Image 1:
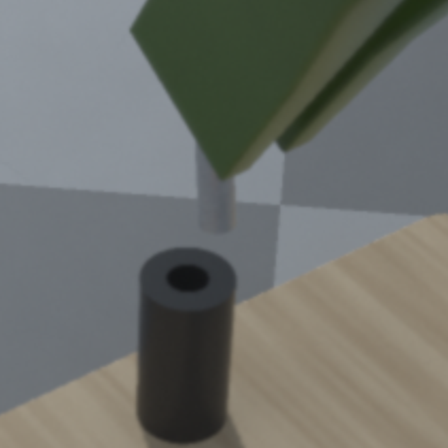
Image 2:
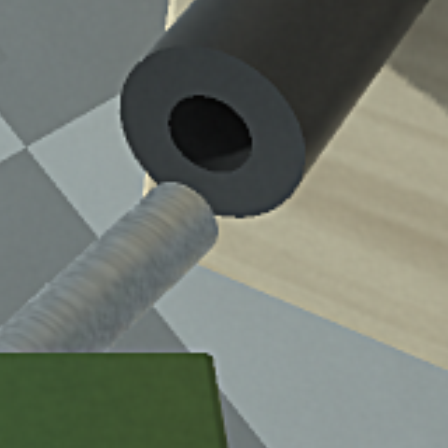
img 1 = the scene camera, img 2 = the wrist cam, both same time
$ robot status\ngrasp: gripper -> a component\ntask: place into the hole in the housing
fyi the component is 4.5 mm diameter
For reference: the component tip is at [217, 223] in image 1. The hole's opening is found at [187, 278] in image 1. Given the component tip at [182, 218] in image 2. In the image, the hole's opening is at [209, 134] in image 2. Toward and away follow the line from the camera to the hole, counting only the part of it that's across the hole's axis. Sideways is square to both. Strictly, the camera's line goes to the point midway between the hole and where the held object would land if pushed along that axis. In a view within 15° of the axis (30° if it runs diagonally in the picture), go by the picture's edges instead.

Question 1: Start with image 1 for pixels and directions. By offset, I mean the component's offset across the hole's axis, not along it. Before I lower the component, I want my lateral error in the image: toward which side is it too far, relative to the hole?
The right.
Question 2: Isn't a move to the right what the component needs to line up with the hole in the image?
No
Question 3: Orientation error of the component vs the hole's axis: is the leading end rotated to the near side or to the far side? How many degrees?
near side, 5.7°
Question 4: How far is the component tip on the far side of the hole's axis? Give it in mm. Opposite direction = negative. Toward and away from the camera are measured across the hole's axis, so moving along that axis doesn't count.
-0.8
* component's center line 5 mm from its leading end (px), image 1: [216, 187]
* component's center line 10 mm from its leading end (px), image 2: [71, 323]
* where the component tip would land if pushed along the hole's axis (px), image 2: [255, 123]
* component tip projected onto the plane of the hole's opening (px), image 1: [213, 283]
